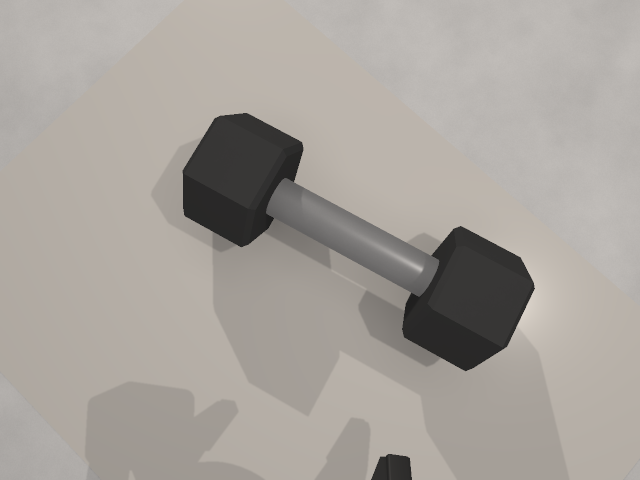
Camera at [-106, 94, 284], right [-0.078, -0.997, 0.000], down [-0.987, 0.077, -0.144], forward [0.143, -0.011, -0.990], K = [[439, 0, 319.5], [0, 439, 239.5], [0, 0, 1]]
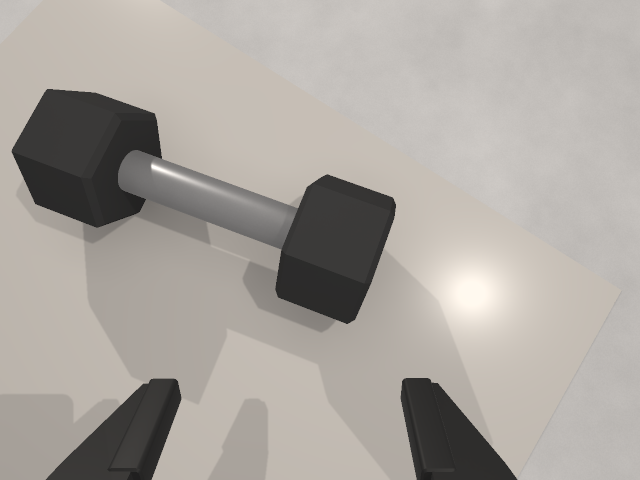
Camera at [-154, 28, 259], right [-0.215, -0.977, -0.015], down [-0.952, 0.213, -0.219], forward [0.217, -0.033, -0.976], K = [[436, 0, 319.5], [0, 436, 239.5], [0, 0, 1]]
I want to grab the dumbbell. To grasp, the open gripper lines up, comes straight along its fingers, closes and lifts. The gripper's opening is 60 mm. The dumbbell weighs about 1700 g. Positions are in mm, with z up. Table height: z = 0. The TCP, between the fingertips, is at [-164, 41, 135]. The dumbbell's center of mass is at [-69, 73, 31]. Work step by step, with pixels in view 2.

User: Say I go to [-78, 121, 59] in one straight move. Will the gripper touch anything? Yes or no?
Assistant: Path of the gripper's tip: [290, 388] to [103, 223]
Height above the table: 135 mm to 59 mm
Nothing is in the way.
Answer: No
